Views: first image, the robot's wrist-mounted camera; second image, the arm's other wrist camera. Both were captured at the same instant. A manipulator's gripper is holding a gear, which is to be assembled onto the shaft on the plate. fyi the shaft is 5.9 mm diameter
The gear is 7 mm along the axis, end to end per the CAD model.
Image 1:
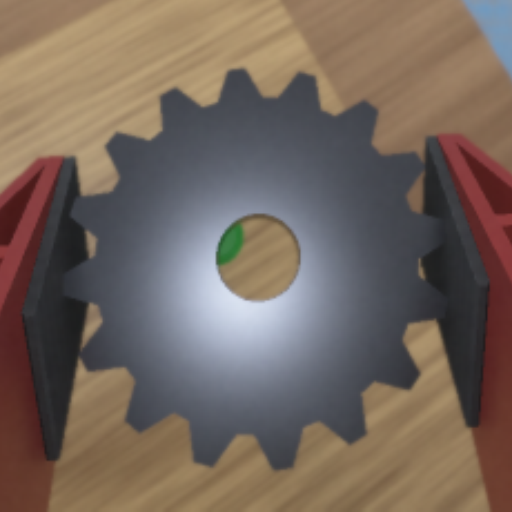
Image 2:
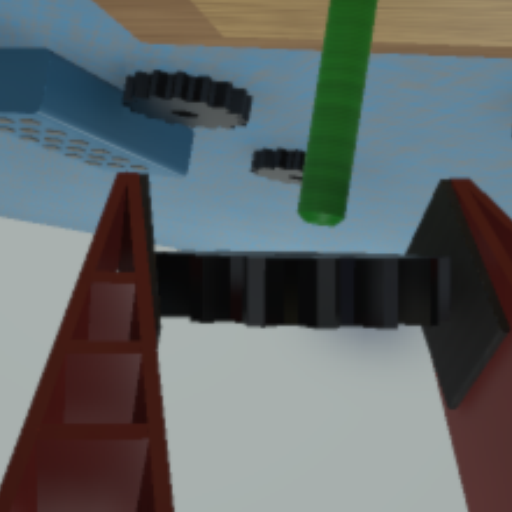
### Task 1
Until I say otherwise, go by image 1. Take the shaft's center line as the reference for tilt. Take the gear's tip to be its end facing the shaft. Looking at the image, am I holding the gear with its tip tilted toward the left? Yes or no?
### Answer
No

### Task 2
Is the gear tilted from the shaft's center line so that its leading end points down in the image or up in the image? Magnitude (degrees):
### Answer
Down, 2°

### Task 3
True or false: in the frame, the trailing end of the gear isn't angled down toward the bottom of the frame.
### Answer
True

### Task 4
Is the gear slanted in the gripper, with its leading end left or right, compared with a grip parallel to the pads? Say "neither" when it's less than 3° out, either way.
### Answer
neither
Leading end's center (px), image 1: (258, 259)
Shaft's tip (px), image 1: (217, 236)
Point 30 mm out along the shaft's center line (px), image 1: (266, 232)
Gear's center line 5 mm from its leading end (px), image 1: (258, 257)
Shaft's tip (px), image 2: (319, 223)
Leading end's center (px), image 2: (292, 254)
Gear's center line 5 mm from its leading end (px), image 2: (291, 295)
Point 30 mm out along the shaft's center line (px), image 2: (282, 465)
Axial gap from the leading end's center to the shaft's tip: 4.5 mm
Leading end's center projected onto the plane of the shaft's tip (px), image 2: (297, 217)
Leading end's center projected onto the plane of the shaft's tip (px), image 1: (251, 258)

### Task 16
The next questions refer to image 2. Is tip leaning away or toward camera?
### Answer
toward

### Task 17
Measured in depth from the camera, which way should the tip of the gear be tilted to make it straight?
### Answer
Away from the camera
